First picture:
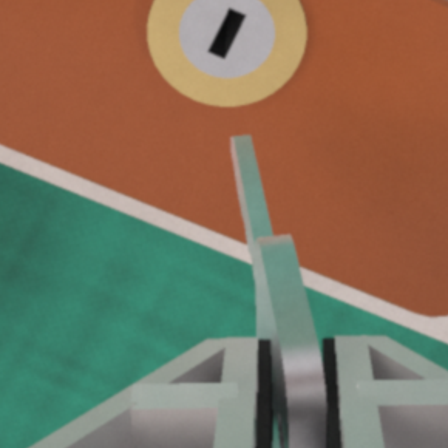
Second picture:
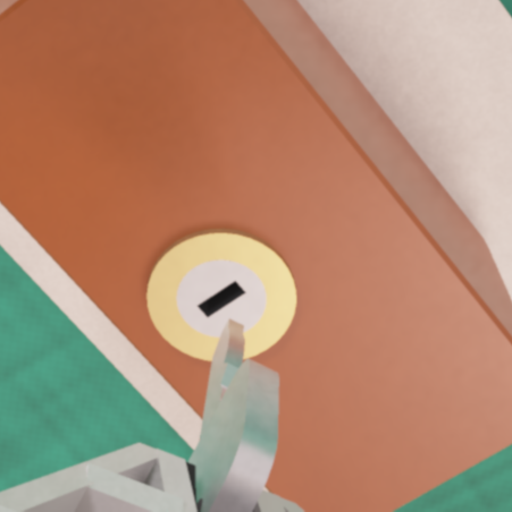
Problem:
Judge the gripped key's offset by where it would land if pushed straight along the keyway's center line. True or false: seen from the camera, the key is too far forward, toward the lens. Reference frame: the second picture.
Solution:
True

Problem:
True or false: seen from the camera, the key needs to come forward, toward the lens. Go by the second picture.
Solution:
False

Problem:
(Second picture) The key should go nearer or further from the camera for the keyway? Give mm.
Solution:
Further, 6.8 mm.

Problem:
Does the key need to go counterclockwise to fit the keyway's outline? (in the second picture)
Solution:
No

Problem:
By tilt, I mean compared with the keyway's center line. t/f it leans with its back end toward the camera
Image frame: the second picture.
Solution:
true

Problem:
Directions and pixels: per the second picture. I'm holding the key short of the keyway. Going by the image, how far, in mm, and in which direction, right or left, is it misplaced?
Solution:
1.5 mm, right

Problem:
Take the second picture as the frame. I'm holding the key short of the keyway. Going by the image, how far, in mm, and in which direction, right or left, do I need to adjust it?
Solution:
1.5 mm, left

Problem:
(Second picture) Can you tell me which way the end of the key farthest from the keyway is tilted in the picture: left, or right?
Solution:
Left

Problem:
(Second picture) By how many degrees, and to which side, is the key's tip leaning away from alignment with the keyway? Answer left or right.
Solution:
3 degrees, right

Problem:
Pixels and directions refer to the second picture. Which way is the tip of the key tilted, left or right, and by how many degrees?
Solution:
Right, 3 degrees
